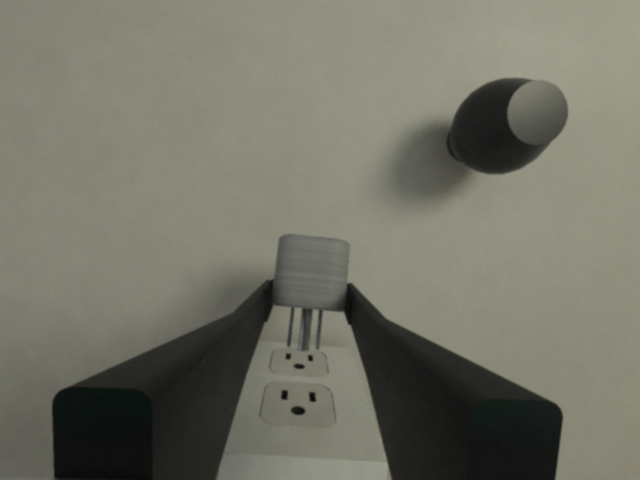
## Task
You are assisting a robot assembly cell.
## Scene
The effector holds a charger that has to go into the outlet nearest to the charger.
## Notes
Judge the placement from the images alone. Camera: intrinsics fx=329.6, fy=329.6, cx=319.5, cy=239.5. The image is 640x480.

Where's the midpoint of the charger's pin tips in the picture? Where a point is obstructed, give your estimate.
[303, 349]
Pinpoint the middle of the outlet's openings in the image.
[298, 402]
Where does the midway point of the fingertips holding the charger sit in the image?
[308, 293]
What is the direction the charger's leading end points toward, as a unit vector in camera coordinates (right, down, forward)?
[-0.10, 0.97, -0.21]
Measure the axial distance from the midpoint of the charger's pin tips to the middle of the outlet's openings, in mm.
24.5 mm
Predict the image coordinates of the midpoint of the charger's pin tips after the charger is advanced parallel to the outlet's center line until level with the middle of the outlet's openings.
[297, 403]
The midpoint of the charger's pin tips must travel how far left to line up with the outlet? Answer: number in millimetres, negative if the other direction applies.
-0.5
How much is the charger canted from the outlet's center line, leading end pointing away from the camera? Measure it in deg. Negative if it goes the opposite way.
-16.9
